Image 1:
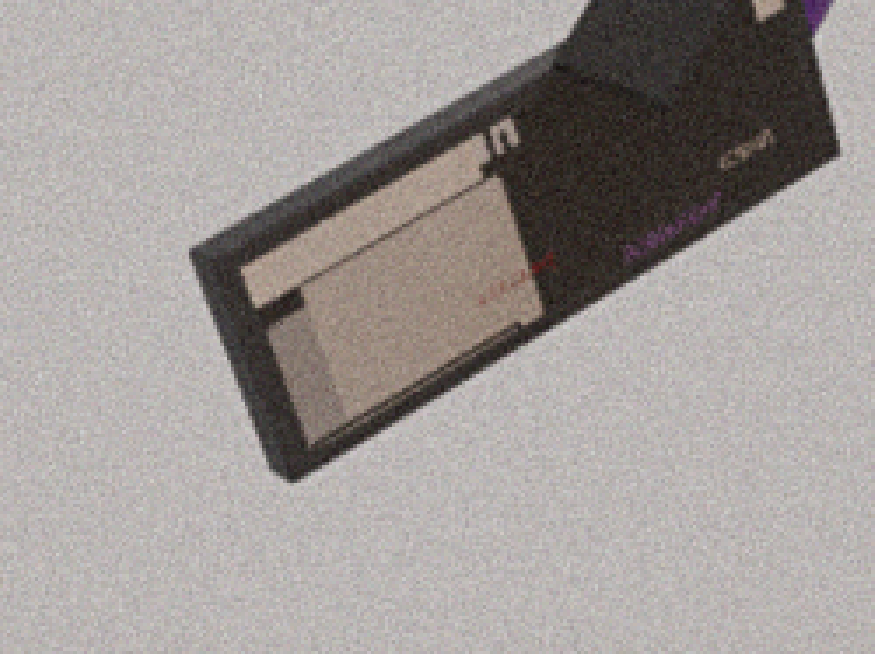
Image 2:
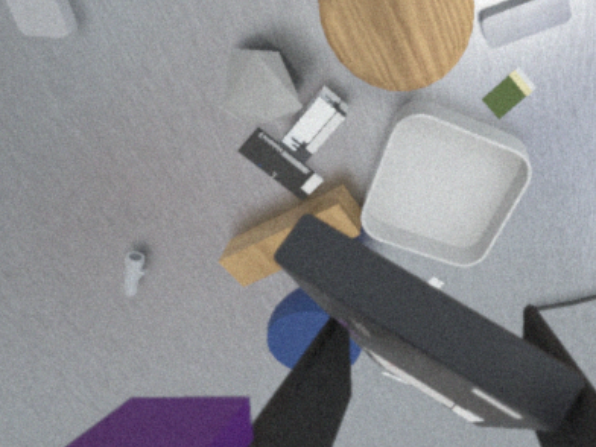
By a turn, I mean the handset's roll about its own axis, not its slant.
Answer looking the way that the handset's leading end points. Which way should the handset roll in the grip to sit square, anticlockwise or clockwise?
Anticlockwise

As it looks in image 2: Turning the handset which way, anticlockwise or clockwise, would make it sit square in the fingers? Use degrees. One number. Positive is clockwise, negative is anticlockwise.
-32
